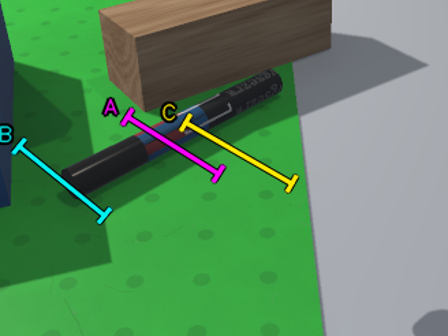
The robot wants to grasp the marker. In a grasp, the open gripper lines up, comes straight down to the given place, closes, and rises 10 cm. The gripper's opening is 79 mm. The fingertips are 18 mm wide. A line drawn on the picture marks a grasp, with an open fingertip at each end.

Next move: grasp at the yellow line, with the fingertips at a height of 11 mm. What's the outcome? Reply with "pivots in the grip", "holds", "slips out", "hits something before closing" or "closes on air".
hits something before closing
